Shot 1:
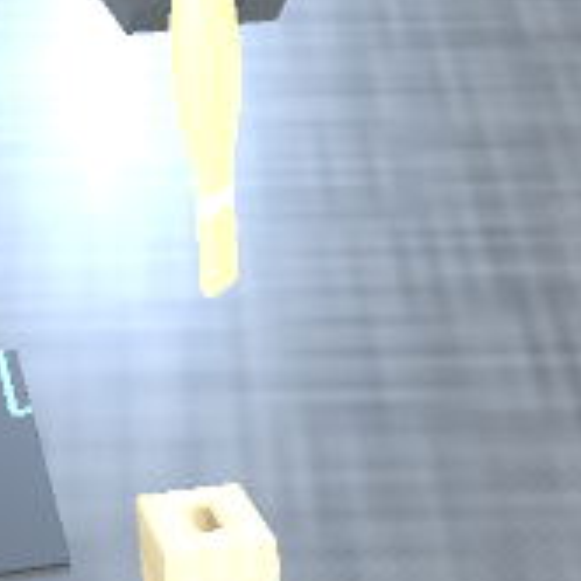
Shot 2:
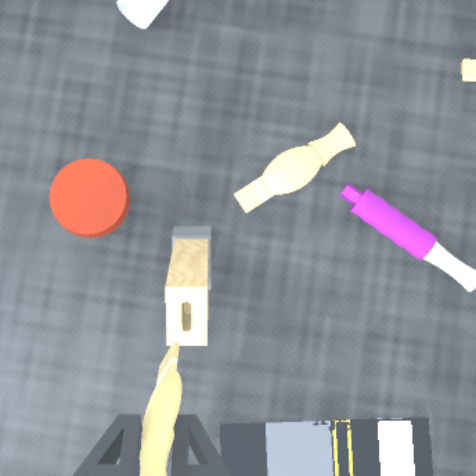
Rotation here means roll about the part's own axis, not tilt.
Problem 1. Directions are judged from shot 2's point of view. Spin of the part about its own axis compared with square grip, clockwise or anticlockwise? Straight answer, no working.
Clockwise

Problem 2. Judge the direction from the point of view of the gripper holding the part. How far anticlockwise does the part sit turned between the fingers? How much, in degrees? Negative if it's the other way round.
-28.5

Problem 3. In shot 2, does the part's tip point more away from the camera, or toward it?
Away

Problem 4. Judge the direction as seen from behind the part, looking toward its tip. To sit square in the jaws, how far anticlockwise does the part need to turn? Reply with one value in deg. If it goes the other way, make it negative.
28.5

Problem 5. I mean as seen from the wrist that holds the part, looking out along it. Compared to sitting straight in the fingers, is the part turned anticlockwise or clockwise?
Clockwise
